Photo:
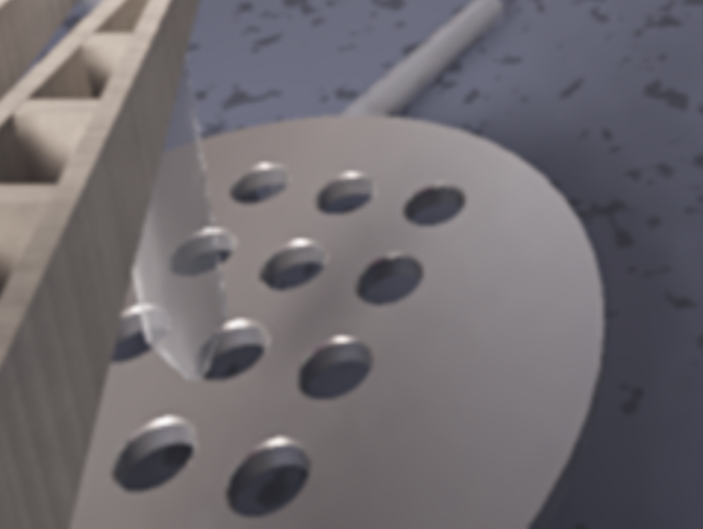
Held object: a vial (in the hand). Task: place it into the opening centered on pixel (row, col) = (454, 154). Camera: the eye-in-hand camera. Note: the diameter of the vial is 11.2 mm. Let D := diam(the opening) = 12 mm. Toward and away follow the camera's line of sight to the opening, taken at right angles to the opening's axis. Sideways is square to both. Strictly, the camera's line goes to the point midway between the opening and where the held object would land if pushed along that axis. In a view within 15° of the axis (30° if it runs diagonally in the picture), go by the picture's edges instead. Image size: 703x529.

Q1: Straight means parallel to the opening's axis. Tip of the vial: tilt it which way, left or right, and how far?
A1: 4° to the right
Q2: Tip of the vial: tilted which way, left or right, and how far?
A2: 4° to the left
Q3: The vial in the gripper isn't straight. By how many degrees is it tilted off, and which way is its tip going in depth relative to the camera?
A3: 3°, tip away from the camera
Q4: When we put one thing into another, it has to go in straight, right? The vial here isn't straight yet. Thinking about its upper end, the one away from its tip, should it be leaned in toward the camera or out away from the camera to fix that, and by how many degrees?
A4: Out away from the camera, 3 degrees.
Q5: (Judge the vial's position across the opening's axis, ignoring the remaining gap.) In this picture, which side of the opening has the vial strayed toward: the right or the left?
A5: It has strayed toward the right.
